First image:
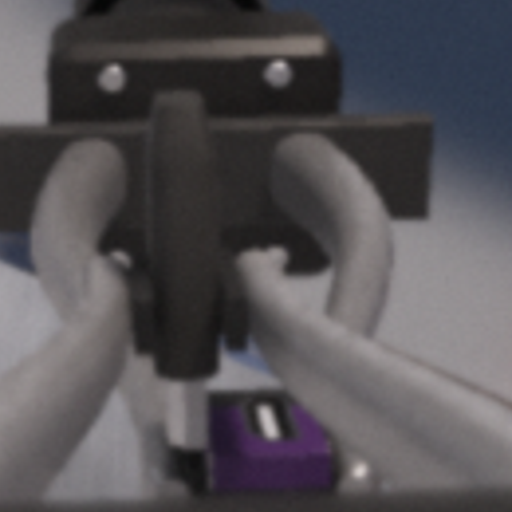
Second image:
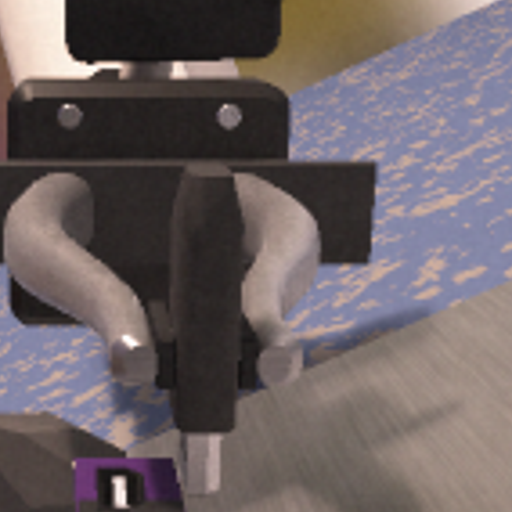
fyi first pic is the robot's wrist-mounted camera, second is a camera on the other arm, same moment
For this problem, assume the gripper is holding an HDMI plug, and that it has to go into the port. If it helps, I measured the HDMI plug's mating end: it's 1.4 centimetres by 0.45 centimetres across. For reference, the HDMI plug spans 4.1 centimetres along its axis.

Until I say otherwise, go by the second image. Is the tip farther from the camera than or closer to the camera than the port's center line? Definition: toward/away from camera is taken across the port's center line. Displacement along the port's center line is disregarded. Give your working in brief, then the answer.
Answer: The second image: tip at [198, 477], port at [120, 487]
The first image: tip at [185, 428], port at [268, 417]
Let g be the gap along the axis, d the offset away from the second image's camera, and s the offset to the right in the second image
s ≈ 10.4 mm
In the second image it looks 1.5 mm out along the axis: 0.94 g + 0.35 d - 0.01 s = 1.5
In the first image it looks -1.4 mm out along the axis: 0.94 g - 0.35 d - 0.01 s = -1.4
Solving: g = 0.2 mm, d = 4.1 mm
Answer: farther
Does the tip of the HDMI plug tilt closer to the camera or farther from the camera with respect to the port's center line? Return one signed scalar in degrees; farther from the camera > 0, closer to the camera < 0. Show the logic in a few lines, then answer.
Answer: If it were straight, the HDMI plug would be seen about 70° from end-on
It's seen about 70° from end-on
Its back end leans 70 - 70 = 0°
Answer: 0
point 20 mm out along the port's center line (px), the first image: [267, 263]
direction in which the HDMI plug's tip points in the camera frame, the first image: [0.03, 0.98, 0.20]
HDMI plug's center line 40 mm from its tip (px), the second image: [208, 179]
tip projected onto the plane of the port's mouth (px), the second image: [198, 478]
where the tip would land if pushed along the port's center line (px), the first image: [185, 429]
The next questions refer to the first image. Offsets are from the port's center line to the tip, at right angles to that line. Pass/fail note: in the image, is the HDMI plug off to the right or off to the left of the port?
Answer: Off to the left
